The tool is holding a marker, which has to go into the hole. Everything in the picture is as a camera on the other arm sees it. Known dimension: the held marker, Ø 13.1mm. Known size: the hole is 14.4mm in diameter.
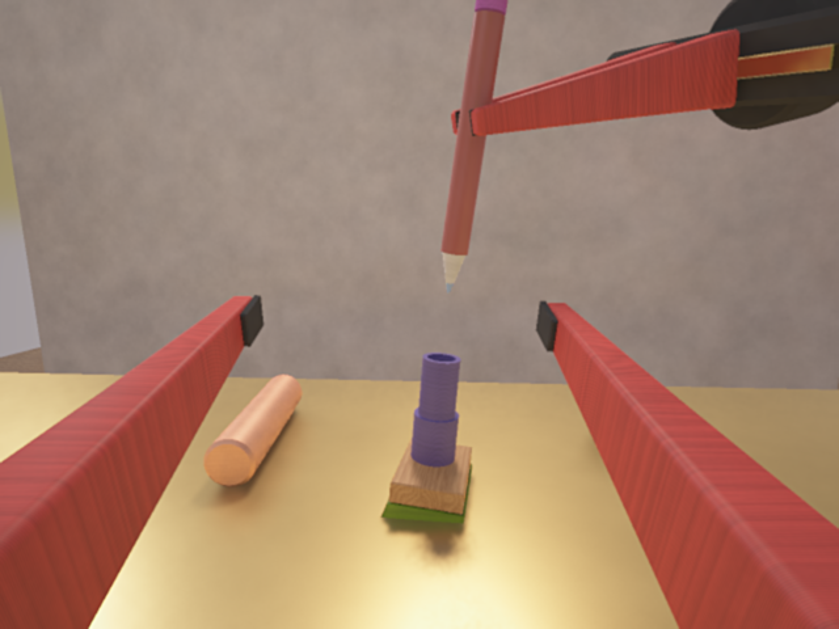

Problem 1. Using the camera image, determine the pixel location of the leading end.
[448, 292]
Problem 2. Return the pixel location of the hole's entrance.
[441, 357]
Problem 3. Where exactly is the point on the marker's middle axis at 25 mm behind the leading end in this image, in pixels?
[456, 241]
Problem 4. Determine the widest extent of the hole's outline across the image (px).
29
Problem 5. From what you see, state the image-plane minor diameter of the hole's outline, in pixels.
8
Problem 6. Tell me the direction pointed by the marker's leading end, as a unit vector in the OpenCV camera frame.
[-0.13, 0.95, 0.29]
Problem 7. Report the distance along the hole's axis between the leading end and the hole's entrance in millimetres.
32.7 mm
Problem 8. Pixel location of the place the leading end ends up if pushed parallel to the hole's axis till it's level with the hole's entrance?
[442, 358]
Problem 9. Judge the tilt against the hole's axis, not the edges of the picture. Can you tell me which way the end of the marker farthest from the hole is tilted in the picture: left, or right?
Right
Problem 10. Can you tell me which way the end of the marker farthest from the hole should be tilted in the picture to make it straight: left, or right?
Left
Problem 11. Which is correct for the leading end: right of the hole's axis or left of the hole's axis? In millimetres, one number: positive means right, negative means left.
0.3
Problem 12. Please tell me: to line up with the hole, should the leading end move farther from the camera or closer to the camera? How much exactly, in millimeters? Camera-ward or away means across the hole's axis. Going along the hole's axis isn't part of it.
Hard to tell from this view: probably between 1.0 mm closer and 10.0 mm farther. A closer look or another angle would help.
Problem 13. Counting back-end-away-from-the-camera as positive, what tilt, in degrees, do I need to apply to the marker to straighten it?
7 degrees
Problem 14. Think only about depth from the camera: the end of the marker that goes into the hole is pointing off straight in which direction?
Away from the camera
